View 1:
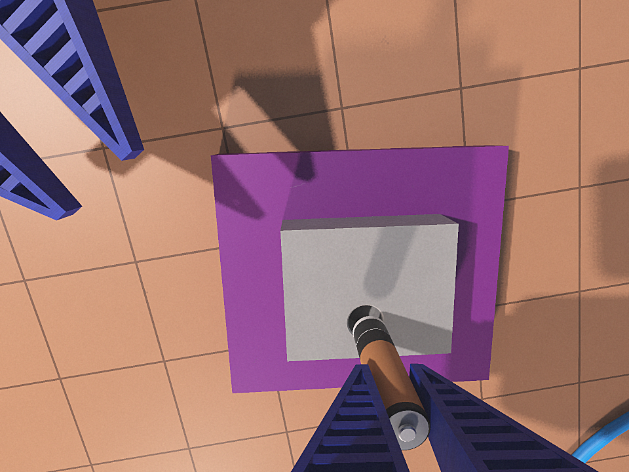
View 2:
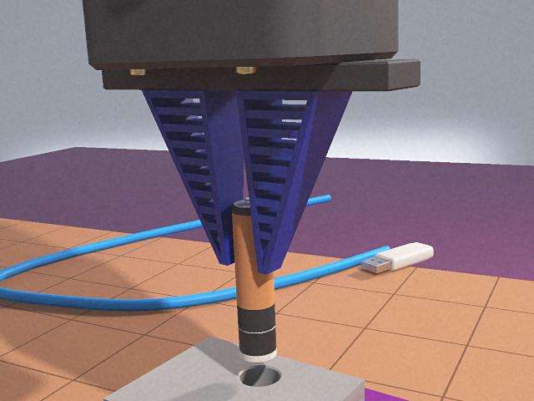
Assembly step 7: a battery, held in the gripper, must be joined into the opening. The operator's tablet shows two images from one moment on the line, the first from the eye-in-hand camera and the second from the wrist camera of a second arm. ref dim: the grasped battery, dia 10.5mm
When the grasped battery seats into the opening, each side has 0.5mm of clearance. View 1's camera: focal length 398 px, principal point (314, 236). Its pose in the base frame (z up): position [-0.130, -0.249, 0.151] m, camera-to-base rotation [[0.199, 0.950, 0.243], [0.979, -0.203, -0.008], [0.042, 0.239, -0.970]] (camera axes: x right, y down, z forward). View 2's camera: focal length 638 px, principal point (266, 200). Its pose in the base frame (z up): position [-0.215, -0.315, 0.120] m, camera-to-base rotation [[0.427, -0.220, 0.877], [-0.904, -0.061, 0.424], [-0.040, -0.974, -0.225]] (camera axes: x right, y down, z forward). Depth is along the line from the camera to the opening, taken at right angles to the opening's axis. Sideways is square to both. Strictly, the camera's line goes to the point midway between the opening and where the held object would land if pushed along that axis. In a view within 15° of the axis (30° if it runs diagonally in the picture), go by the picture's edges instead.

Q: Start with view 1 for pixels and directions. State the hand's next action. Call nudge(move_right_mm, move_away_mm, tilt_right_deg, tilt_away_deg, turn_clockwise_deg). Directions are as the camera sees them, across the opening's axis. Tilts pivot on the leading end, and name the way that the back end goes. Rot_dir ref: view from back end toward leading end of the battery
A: nudge(-0.1, 0.2, 0, 0, 0)
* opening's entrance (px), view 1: (365, 322)
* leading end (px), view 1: (369, 330)
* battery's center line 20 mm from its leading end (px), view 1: (382, 366)
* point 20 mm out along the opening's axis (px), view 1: (377, 354)
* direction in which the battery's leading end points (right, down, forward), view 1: [-0.04, -0.24, 0.97]
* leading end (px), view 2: (258, 354)
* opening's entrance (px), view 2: (259, 375)
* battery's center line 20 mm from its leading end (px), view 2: (255, 287)
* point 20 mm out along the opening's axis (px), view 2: (256, 309)
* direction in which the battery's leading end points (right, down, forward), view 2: [0.04, 0.97, 0.23]
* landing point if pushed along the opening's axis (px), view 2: (259, 375)
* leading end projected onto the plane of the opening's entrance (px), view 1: (365, 321)
